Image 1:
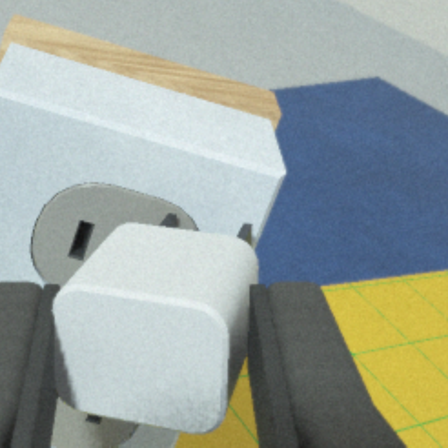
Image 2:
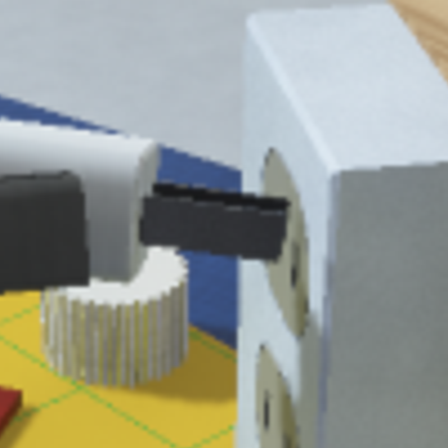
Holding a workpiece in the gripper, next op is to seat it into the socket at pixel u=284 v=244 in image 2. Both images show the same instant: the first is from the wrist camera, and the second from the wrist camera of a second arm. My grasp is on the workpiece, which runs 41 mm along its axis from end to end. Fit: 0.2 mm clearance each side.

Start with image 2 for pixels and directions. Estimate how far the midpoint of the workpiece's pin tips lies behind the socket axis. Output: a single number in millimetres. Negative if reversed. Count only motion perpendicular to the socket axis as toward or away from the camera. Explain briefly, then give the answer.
Image 2: tip at [285, 230], socket at [284, 244]
Image 1: tip at [209, 235], socket at [116, 250]
Let g be the gap along the axis, d the offset away from image 2's camera, and s the offset downward in image 2
s ≈ -1.9 mm
In image 2 it looks -0.3 mm out along the axis: 0.97 g + 0.22 d = -0.3
In image 1 it looks 15.2 mm across the axis (right is positive): -0.96 d + 0.27 s = 15.2
Solving: g = 3.4 mm, d = -16.4 mm
Answer: -16.4
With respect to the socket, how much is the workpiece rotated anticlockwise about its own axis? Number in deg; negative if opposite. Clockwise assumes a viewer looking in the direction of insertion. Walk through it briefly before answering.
Across its tip, its midline runs from [282, 254] to [288, 206]
Matched to the socket, that would run from [283, 251] to [288, 209]
So it's rolled about 18° anticlockwise
Answer: +18
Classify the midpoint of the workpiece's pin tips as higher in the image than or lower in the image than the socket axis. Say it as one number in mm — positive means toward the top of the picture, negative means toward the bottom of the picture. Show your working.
Tip at [285, 230], socket at [284, 244]
Gap along the axis ≈ 3.4 mm
Pushed straight in, it lands at [310, 228]
Its miss has a component of 13.8 px toward the top of the picture
Scale that way ≈ 7.41 px/mm
Offset = 13.8 / 7.41 = 1.9 mm
Answer: +1.9
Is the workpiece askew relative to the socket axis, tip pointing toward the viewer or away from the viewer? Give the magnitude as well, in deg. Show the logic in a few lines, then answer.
If it were straight, the workpiece would be seen about 77° from end-on
It's seen about 91° from end-on
Its back end leans 91 - 77 = 14° away from the viewer, so its tip points toward the viewer
Answer: toward, 14°
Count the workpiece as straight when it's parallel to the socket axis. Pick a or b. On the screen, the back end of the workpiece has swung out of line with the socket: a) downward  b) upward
b
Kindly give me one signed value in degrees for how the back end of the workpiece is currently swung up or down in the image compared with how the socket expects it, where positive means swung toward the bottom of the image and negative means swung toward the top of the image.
-12°
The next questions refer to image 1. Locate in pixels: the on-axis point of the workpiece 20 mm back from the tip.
[179, 287]
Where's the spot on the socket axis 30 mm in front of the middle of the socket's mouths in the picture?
[107, 371]
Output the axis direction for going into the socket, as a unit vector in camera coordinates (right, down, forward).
[0.00, -0.30, 0.96]
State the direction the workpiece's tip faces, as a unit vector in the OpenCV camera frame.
[0.28, -0.12, 0.95]
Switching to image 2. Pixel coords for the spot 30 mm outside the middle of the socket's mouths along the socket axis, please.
[74, 262]
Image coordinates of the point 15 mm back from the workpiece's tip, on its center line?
[174, 215]
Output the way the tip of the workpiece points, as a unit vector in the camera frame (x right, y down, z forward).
[0.99, 0.14, -0.01]
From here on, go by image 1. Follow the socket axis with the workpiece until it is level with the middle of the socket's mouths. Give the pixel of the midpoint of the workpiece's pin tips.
[208, 225]
